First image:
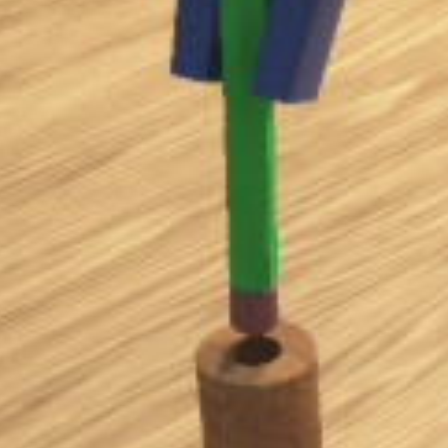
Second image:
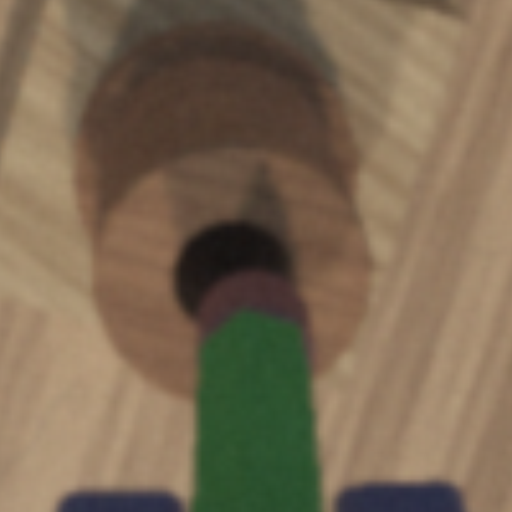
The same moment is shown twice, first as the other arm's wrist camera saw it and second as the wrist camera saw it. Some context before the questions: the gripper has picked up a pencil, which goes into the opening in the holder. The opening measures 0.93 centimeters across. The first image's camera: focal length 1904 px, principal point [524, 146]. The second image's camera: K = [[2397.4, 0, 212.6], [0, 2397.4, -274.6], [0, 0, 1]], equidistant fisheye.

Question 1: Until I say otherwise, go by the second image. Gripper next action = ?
Swing the pencil's tail end 3° to the right, pivoting on its leading end. Move the pencil 1.0 mm to the left and 2.6 mm toward the viewer. Then slide it straight in.
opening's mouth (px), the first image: [255, 350]
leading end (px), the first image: [254, 325]
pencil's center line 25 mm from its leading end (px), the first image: [251, 205]
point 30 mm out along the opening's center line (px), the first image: [244, 204]
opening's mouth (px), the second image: [232, 278]
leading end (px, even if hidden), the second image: [254, 321]
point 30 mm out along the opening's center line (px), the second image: [254, 413]
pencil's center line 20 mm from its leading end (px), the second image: [256, 414]
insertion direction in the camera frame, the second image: [-0.04, -0.06, 1.00]
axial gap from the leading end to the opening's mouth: 3.4 mm
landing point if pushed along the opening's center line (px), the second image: [251, 308]
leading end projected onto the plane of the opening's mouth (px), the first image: [255, 341]

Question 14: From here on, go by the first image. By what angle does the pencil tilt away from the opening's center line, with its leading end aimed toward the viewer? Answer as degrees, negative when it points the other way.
-1

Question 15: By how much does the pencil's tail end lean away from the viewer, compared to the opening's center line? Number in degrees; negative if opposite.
-1
